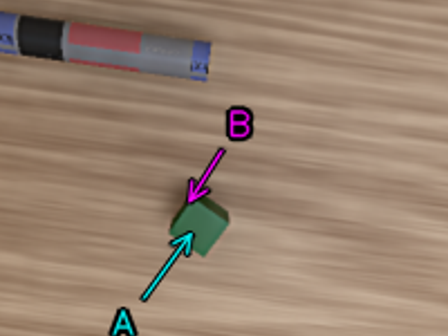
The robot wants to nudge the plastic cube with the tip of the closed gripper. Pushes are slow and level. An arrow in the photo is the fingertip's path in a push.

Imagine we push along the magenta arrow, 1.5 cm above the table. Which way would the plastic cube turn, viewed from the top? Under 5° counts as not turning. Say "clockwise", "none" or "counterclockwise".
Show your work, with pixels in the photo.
The push goes from (221, 150) to (190, 200).
In the photo, it goes mostly down.
The center of mass is at (199, 222).
The push's line passes left of the center of mass.
Pushing down, left of the center of mass, turns it counterclockwise.
Answer: counterclockwise
